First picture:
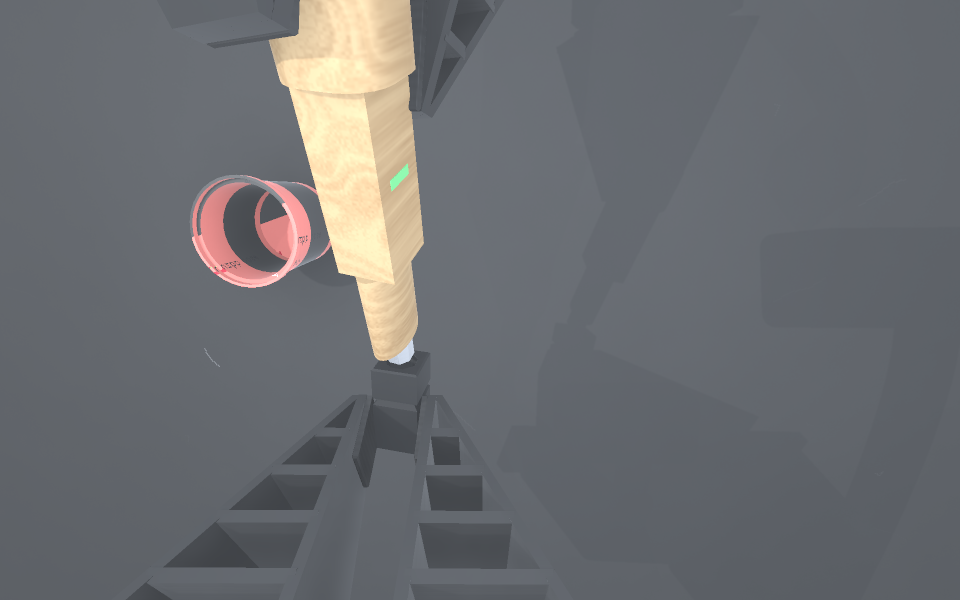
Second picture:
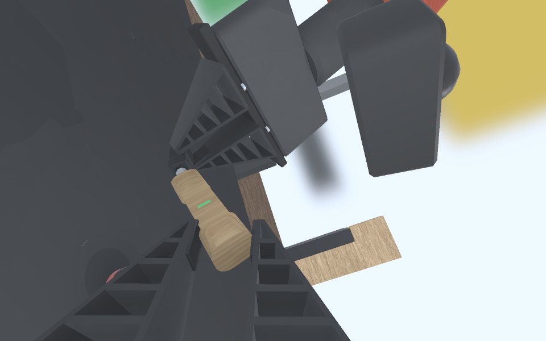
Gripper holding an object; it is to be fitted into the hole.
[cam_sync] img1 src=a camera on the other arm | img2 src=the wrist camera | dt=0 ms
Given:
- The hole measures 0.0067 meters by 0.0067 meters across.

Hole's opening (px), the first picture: [401, 360]
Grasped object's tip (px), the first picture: [400, 354]
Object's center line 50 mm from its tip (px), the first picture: [361, 134]
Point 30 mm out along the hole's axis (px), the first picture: [398, 231]
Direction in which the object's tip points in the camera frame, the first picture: [-0.01, 0.74, 0.67]
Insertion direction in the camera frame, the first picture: [-0.05, 0.91, 0.41]
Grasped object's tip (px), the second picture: [181, 172]
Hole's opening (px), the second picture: [181, 170]
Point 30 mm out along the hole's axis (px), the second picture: [180, 204]
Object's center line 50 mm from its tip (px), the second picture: [213, 219]
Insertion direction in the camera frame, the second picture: [-0.28, -0.57, 0.77]
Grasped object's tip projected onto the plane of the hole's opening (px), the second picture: [181, 170]
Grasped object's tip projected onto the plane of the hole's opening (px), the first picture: [400, 359]

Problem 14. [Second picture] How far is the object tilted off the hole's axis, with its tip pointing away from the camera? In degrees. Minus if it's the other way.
+10

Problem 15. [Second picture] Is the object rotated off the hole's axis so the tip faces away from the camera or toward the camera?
Away

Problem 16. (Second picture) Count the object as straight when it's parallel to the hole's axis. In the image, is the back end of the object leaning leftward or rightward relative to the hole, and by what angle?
Rightward, 16°

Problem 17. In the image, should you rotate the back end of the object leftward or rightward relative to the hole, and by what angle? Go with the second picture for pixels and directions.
Leftward, 16°

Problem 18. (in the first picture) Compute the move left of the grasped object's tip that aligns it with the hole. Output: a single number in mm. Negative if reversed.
-0.3

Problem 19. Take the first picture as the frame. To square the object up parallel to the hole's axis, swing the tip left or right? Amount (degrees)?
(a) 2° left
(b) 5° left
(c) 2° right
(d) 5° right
b

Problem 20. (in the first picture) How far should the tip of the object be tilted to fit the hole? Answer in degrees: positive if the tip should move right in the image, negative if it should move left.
-5°

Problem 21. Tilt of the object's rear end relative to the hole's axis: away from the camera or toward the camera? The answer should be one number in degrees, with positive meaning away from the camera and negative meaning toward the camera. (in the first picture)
-18

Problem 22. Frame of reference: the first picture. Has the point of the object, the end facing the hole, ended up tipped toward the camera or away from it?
Away from it
